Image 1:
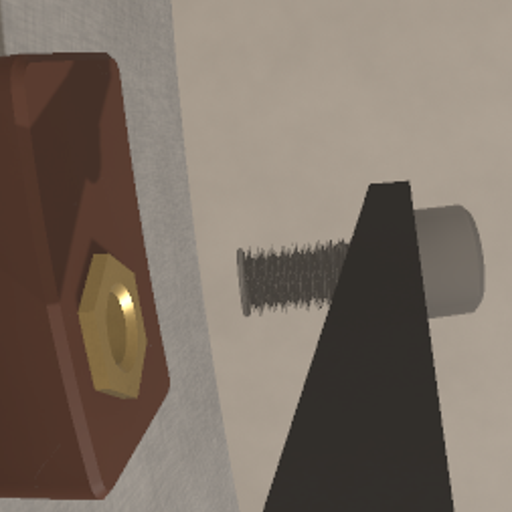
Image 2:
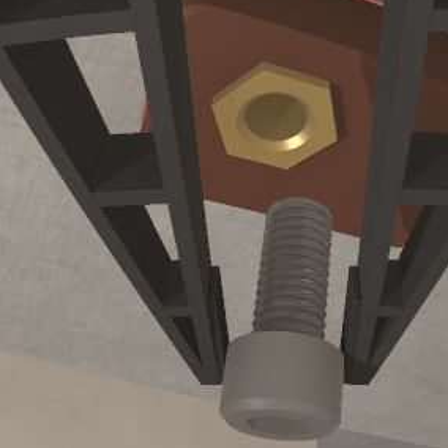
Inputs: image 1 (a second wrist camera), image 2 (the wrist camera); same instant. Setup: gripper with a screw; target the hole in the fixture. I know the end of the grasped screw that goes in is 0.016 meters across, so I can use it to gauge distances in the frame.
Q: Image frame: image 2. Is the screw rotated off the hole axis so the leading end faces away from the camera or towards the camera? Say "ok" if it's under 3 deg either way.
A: towards
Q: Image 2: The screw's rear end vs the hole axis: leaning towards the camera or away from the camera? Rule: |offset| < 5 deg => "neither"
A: away
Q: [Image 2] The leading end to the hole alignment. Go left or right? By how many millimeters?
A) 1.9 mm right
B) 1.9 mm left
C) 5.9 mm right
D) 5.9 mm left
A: D
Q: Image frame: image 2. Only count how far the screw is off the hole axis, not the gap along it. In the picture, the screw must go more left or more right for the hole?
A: More left
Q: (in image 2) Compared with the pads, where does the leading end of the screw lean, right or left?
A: right
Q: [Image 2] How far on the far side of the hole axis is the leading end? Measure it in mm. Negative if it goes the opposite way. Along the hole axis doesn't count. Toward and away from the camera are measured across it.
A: +5.5
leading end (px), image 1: [240, 282]
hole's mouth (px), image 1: [122, 327]
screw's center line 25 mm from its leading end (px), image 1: [354, 271]
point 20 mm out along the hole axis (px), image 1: [209, 322]
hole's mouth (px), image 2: [275, 122]
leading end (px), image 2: [299, 215]
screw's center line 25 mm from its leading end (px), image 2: [290, 309]
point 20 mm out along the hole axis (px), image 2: [274, 176]
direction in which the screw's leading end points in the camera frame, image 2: [0.09, -0.91, 0.40]
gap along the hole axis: 27.7 mm
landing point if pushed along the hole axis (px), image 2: [298, 138]
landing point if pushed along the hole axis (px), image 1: [120, 292]
